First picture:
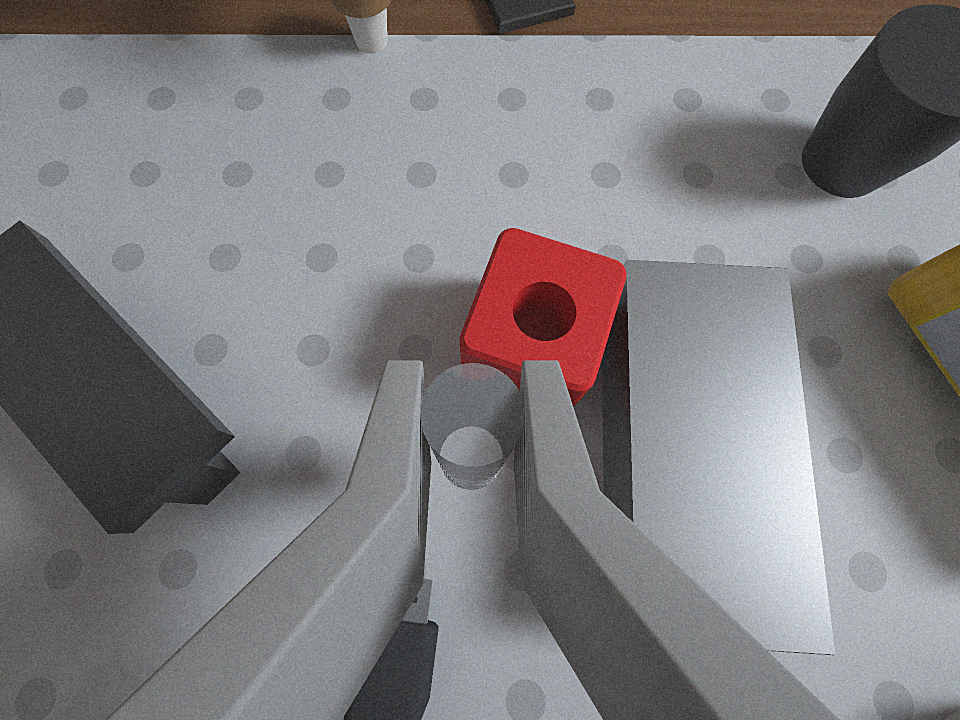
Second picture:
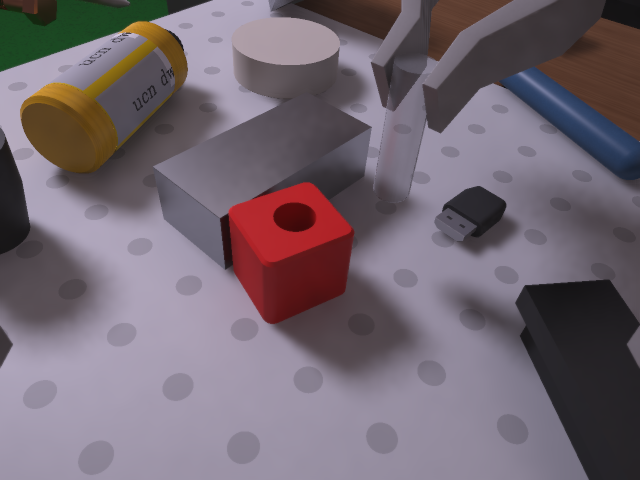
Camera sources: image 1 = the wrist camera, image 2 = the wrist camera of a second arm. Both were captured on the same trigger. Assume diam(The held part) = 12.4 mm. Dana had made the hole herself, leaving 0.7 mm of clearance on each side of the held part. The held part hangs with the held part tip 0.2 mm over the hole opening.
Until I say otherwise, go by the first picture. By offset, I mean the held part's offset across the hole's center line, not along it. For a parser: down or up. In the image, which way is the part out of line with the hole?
down
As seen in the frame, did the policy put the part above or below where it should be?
Below
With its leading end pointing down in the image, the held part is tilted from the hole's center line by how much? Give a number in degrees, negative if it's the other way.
0
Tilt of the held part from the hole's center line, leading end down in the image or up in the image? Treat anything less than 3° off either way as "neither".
neither
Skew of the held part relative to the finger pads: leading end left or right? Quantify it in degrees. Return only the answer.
0°
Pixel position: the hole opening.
(544, 310)
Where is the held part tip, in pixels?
(471, 458)
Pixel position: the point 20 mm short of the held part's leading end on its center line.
(471, 444)
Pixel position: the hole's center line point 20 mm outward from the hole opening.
(558, 270)
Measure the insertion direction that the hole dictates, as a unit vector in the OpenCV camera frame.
[0.00, 0.30, 0.96]
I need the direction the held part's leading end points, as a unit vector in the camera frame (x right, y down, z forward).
[-0.01, 0.30, 0.95]
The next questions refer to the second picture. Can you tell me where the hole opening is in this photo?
(294, 216)
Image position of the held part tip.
(390, 192)
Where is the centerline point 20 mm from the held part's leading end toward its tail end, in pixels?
(400, 143)
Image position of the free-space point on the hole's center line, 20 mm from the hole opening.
(296, 166)
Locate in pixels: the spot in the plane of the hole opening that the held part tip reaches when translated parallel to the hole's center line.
(390, 192)
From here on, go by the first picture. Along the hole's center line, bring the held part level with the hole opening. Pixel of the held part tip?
(471, 458)
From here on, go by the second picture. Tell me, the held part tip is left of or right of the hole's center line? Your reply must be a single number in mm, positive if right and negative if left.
30.4
